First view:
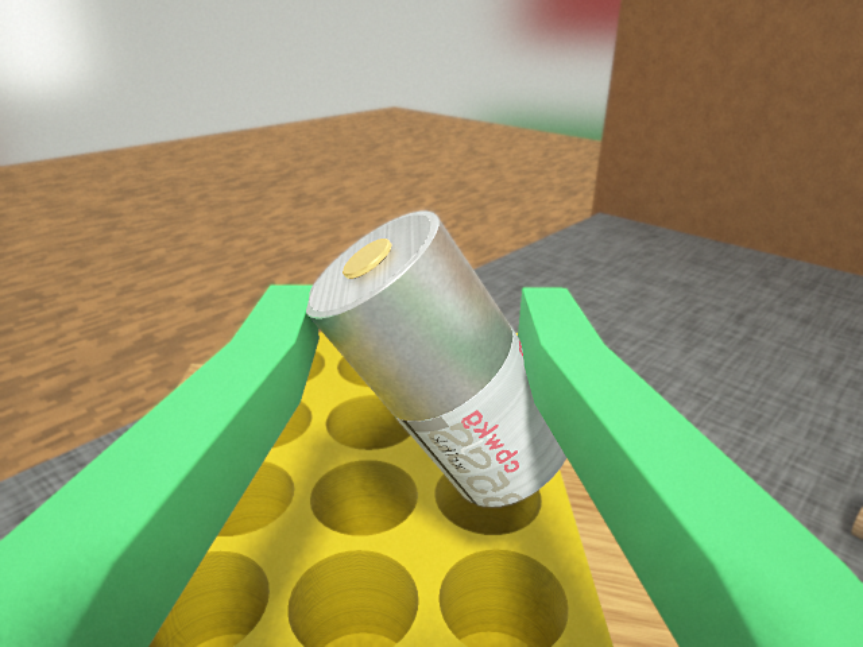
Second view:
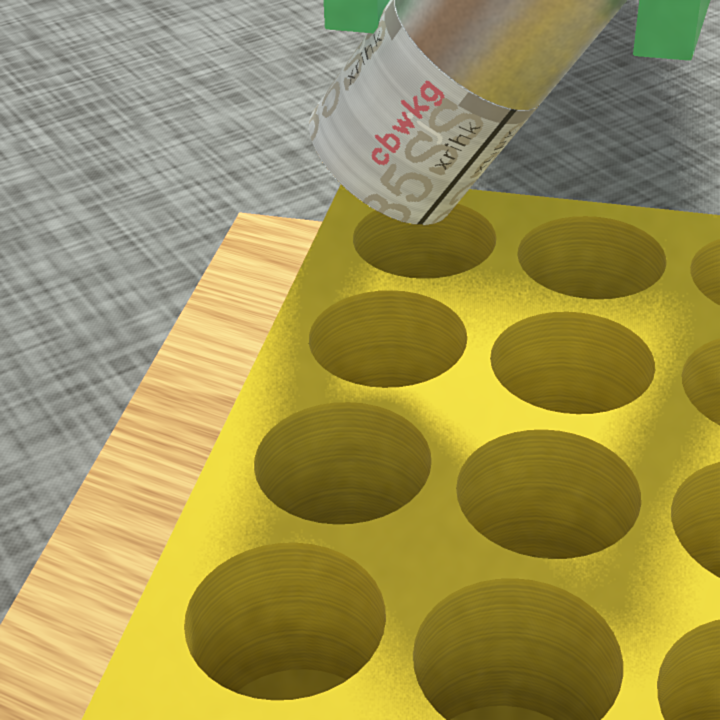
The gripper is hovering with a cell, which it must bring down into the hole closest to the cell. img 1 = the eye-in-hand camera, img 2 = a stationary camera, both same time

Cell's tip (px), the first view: [512, 450]
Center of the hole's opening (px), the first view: [503, 599]
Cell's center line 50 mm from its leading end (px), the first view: [399, 300]
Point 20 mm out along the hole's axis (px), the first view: [508, 546]
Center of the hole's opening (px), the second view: [387, 336]
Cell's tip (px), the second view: [380, 162]
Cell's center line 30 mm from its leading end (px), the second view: [469, 47]
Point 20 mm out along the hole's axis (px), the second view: [386, 262]
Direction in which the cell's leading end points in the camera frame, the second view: [-0.53, 0.61, 0.59]
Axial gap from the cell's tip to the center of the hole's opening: 47 mm
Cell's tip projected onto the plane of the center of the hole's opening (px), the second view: [384, 351]
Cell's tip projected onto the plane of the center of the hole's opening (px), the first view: [499, 583]
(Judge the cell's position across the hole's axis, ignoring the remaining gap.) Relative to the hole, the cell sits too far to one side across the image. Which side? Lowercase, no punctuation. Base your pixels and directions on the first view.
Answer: left
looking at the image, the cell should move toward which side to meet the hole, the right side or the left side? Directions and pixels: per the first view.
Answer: the right side
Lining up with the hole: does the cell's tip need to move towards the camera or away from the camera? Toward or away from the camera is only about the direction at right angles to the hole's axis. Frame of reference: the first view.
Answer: Towards
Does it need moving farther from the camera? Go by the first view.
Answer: No.
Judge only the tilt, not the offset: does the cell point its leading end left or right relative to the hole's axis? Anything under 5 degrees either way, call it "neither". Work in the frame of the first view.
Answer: Right
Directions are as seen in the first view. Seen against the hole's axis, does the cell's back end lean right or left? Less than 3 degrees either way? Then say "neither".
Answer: Left
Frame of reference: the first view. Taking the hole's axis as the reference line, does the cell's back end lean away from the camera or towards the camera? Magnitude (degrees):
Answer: Towards, 11 degrees
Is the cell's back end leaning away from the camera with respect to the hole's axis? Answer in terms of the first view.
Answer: No
